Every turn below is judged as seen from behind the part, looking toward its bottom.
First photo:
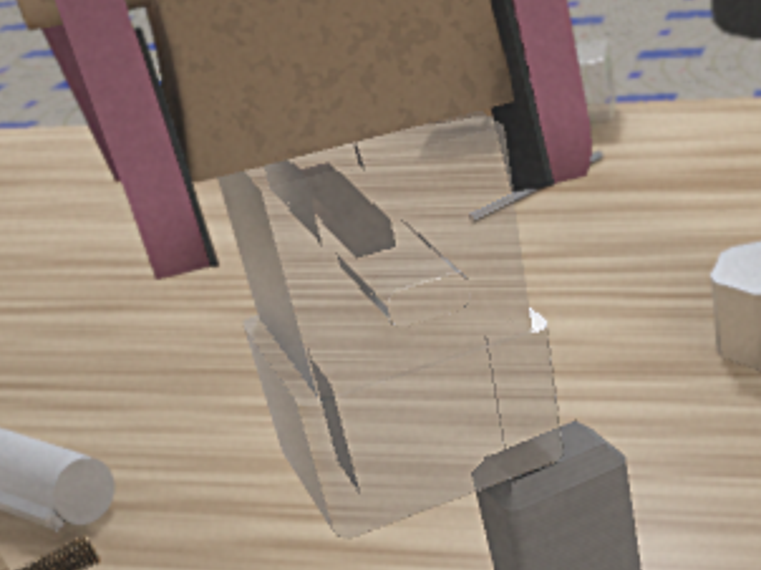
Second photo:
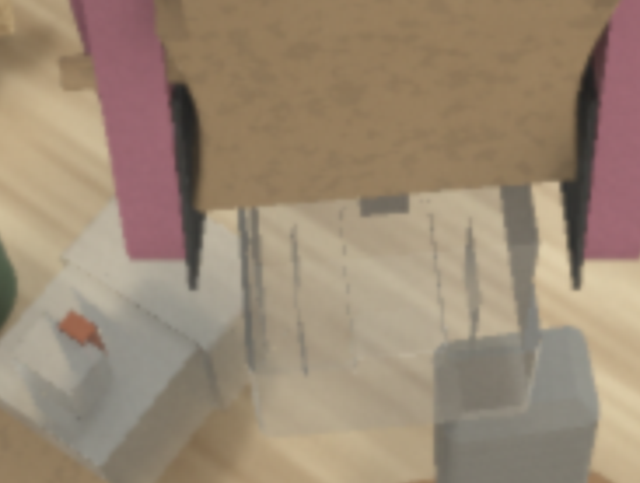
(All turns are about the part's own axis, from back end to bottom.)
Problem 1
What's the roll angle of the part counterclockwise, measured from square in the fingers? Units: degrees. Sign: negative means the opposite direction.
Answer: 5
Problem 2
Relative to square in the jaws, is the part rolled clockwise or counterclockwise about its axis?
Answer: counterclockwise
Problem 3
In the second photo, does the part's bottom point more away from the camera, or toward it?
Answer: away
